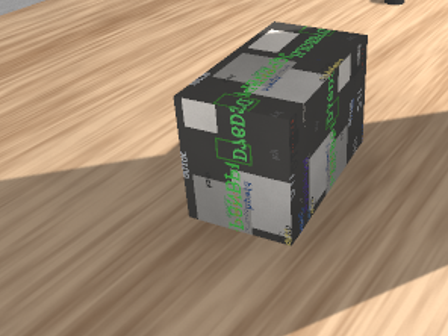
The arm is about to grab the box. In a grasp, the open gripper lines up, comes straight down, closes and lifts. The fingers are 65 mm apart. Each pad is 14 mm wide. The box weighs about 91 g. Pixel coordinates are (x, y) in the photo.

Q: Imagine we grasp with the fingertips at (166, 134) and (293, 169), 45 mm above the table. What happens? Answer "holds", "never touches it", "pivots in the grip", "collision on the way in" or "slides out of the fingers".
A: holds
